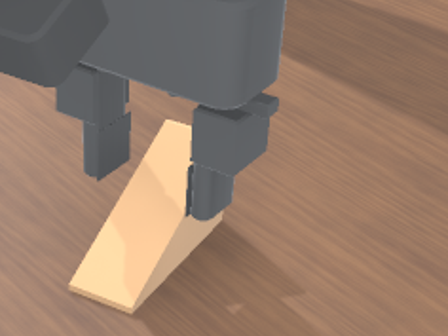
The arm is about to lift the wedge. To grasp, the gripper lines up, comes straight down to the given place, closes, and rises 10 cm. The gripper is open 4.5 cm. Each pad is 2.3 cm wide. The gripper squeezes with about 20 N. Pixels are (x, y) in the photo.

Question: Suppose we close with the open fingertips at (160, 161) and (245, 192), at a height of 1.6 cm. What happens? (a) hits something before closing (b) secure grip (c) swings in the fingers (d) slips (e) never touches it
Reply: b
